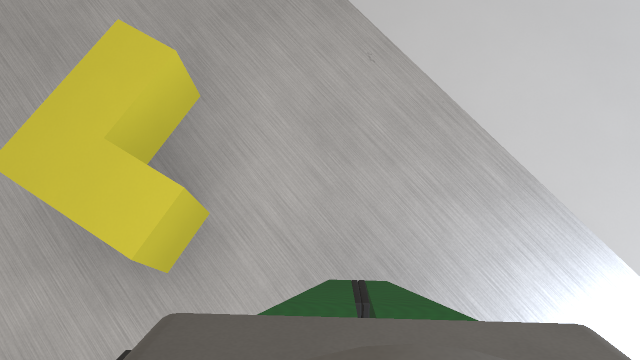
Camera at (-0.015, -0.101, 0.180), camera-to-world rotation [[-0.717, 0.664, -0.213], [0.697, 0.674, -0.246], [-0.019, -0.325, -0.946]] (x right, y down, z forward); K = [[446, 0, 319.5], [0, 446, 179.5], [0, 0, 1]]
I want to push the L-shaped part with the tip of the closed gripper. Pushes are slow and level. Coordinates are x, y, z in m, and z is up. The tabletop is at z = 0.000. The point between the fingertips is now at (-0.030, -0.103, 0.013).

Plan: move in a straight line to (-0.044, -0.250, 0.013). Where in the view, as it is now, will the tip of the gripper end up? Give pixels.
(144, 34)

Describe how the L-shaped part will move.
It slides, and turns counterclockwise by about 60° (seen from above).
